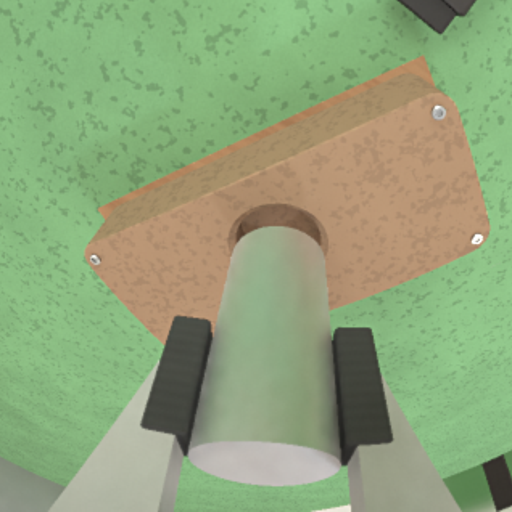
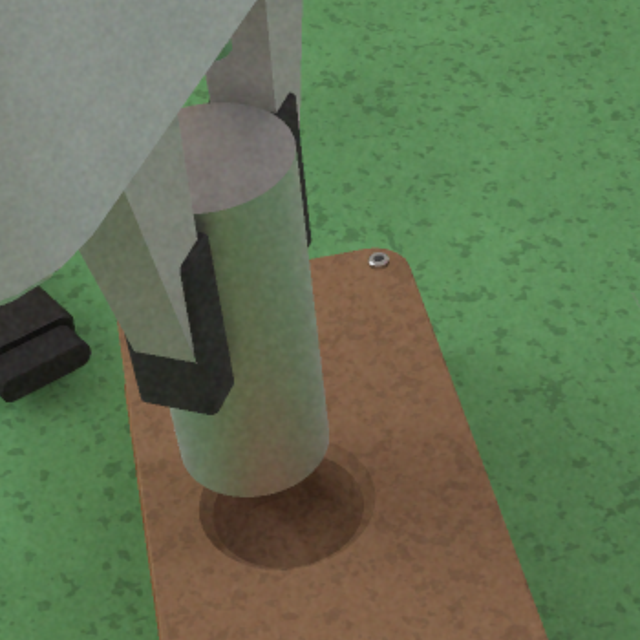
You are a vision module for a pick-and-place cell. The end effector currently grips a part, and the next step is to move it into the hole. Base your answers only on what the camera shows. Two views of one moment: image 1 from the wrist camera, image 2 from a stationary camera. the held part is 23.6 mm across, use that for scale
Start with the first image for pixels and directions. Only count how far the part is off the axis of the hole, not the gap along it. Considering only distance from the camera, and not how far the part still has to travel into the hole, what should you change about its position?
Move it farther from the camera
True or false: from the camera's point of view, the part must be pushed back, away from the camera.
True
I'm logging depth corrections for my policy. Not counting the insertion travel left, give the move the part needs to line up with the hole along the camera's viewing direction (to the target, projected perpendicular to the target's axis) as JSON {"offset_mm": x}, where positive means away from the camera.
{"offset_mm": 4.1}
